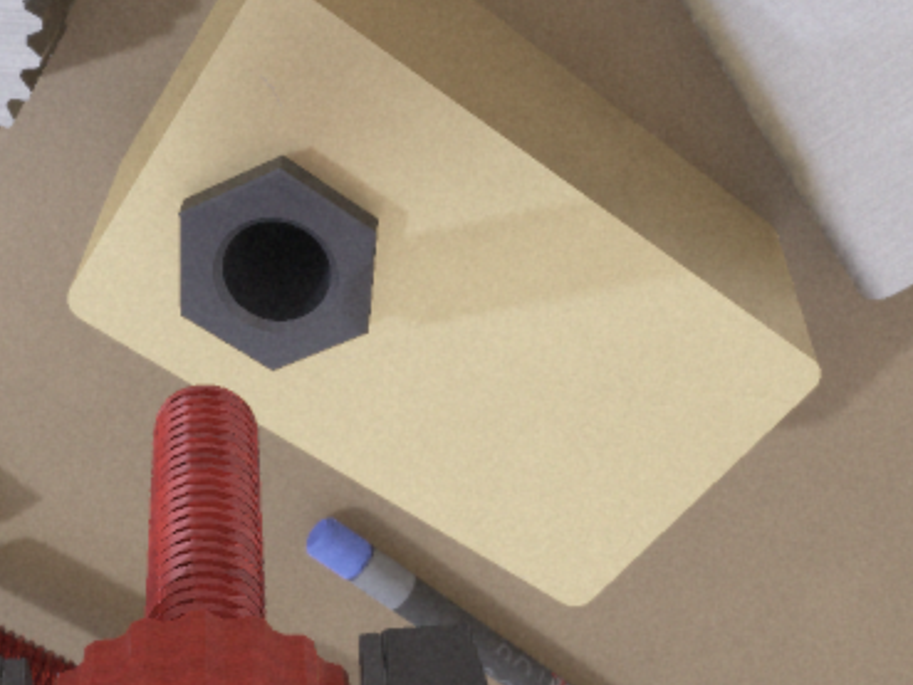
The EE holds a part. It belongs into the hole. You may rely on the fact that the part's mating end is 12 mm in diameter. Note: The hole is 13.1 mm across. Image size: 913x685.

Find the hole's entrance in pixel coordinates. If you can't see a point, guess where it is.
[275, 276]

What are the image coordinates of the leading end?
[206, 426]

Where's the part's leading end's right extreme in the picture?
[255, 434]

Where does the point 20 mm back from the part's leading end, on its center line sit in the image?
[206, 531]

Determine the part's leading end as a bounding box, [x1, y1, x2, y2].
[155, 383, 256, 467]

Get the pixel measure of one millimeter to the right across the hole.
8.4

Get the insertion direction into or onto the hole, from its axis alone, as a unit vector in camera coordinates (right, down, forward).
[0.04, -0.68, 0.73]

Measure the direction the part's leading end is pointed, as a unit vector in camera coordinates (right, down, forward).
[-0.09, -0.67, 0.73]

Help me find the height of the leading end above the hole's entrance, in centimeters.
1.92

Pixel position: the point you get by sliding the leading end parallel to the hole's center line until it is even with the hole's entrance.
[226, 340]

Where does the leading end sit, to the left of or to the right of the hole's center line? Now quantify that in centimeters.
0.41 cm left

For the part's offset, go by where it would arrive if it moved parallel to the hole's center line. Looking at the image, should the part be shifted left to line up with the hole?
No

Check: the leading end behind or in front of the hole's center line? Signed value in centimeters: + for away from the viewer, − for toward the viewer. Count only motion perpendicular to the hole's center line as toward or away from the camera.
1.01

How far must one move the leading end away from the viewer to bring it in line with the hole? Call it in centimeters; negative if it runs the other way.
-1.01

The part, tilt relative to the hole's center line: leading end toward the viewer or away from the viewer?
Away

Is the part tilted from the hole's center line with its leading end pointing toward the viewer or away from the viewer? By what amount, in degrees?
2 degrees away

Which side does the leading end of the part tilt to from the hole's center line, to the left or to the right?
Left
